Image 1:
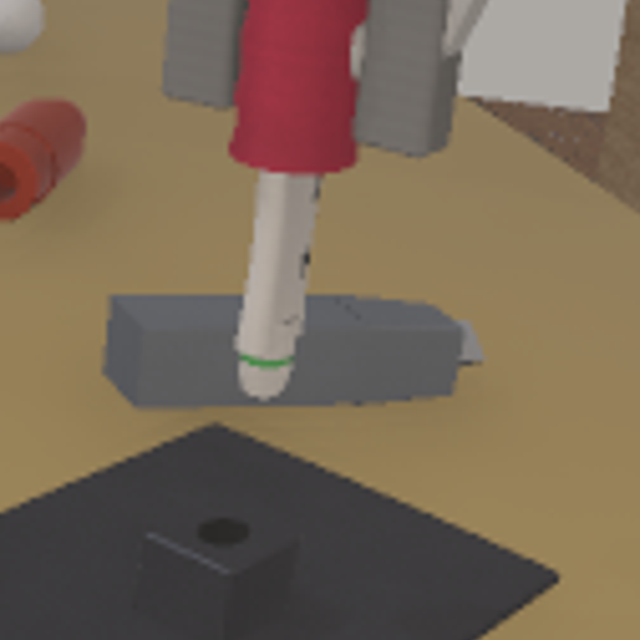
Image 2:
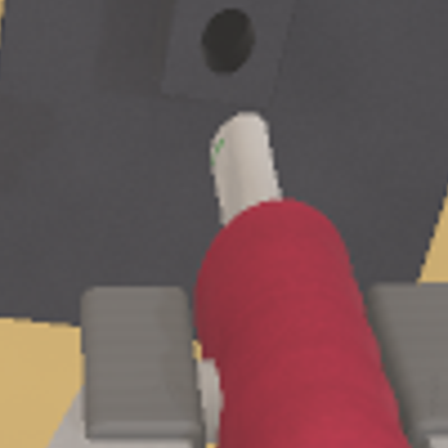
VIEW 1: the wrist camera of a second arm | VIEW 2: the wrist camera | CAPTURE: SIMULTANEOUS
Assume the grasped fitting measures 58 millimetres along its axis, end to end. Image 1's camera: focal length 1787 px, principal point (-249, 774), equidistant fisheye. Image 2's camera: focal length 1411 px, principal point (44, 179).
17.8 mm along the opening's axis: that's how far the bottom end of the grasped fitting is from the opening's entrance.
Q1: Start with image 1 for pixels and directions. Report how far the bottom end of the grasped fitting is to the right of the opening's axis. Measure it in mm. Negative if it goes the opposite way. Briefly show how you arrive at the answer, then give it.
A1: Tip at (262, 389), opening at (223, 532)
Gap along the axis ≈ 17.8 mm
Pushed straight in, it lands at (241, 524)
Its miss has a component of 16.3 px to the right
Scale that way ≈ 8.25 px/mm
Offset = 16.3 / 8.25 = 2.0 mm
Answer: 2.0
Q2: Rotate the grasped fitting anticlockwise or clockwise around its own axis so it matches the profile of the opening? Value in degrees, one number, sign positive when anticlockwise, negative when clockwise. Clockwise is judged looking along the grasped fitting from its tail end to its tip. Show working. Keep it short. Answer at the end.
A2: Across its tip, its midline runs from (246, 384) to (278, 394)
Matched to the opening, that would run from (247, 383) to (276, 395)
So it's rolled about 9° anticlockwise
Answer: -9
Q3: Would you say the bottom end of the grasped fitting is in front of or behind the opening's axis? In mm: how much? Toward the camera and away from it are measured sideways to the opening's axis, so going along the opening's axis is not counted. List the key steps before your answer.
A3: Image 1: tip at (262, 389), opening at (223, 532)
Image 2: tip at (236, 143), opening at (227, 42)
Let g be the gap along the axis, d the offset away from image 1's camera, and s the offset to the right in image 1
s ≈ 2.0 mm
In image 1 it looks 17.3 mm out along the axis: 0.9 g + 0.44 d = 17.3
In image 2 it looks 10.3 mm out along the axis: 0.42 g + 0.9 d + 0.1 s = 10.3
Solving: g = 17.8 mm, d = 2.9 mm
Answer: Behind, 2.9 mm
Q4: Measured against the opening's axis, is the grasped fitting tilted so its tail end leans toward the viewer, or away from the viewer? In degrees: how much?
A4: 0°
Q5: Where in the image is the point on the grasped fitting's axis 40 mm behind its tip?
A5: (306, 55)
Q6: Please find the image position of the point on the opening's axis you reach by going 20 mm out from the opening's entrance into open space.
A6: (246, 378)
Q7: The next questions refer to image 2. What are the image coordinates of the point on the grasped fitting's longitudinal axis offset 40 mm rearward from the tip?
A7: (292, 384)
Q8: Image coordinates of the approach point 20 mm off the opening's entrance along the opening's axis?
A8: (248, 123)
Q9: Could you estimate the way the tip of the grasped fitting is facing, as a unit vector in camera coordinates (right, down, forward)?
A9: [0.01, -0.49, 0.87]
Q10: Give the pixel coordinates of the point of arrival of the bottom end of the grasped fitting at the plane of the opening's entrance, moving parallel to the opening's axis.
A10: (219, 69)
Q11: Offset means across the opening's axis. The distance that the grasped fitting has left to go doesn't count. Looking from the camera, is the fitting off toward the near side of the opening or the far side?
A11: Far side
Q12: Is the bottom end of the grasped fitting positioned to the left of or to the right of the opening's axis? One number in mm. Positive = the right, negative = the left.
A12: -1.6
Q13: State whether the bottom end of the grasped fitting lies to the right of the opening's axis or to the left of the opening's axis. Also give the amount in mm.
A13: Left, 1.6 mm
